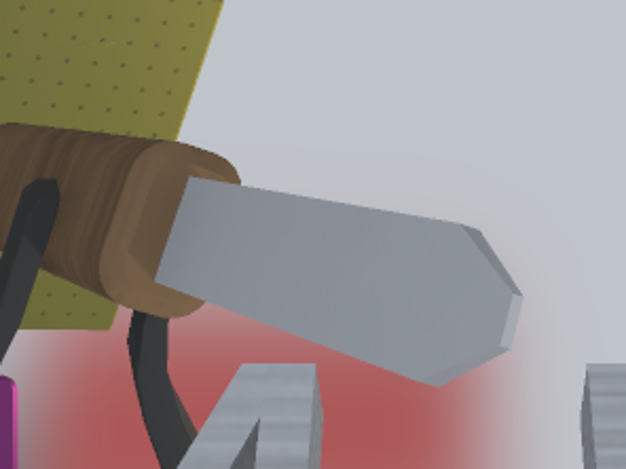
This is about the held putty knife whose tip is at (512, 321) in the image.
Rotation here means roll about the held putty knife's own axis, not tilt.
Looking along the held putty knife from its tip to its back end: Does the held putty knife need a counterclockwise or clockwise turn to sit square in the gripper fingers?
Counterclockwise

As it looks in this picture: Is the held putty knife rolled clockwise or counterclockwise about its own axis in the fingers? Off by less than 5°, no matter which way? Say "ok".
Clockwise

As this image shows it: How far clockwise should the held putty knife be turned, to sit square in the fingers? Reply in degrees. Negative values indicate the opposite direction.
-13.5
